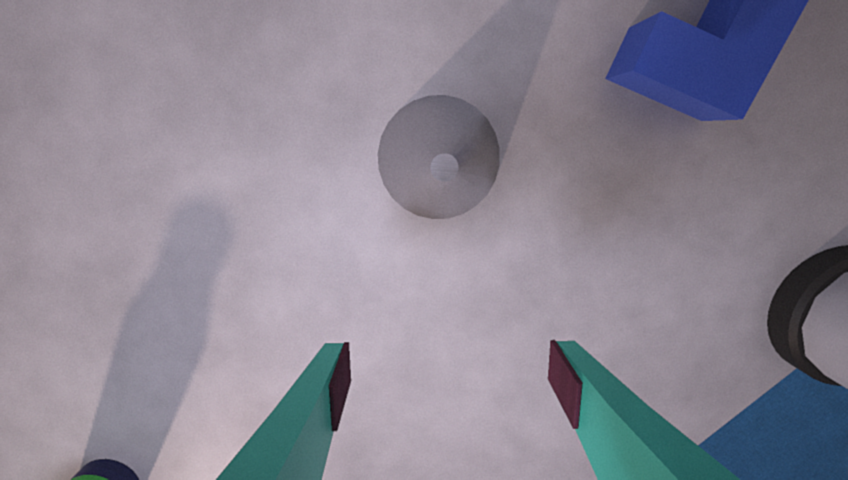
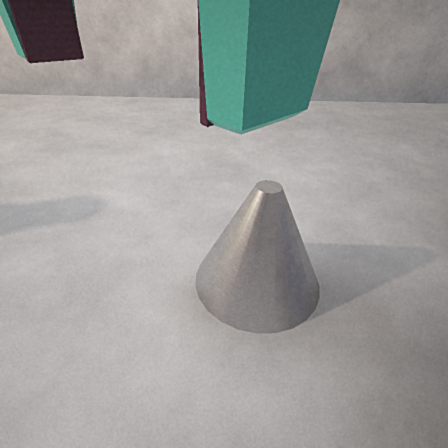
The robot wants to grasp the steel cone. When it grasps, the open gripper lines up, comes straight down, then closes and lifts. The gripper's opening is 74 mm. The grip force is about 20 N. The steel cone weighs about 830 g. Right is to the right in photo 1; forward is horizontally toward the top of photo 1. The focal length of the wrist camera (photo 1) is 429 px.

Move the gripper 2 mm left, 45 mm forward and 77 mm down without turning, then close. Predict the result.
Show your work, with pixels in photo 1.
Open fingertips: (367, 207) and (508, 206)
Their height above the table: 39 mm
Way in: clear.
The fingers overlap it by 8 mm from their tips.
They meet a corner or a slope.
That's too steep for friction to hold.
Answer: It slips out as the fingers close.

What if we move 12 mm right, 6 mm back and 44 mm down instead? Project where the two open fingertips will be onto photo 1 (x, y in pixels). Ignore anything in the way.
(389, 324) and (545, 322)

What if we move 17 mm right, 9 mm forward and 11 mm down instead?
(397, 326) and (585, 324)

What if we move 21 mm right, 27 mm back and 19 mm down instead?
(409, 393) and (580, 392)

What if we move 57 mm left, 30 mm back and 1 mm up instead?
(204, 432) and (396, 430)
